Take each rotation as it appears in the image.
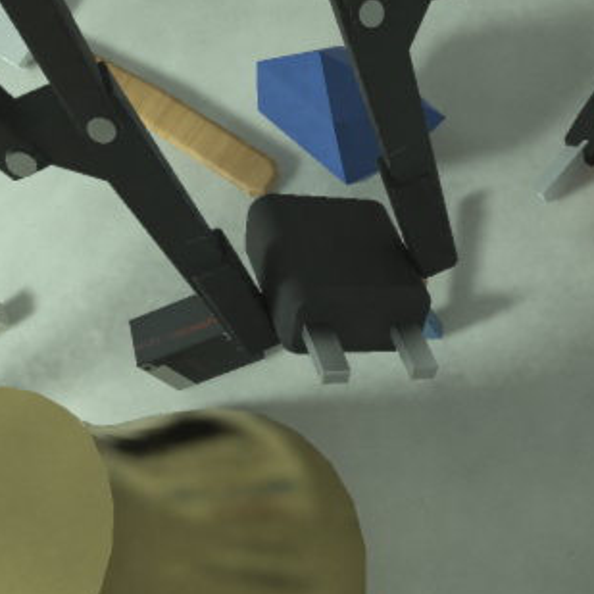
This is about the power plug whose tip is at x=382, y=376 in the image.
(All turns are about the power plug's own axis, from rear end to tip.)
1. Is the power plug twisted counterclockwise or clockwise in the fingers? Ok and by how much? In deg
clockwise, 30°
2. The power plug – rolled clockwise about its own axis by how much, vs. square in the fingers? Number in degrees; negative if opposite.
30
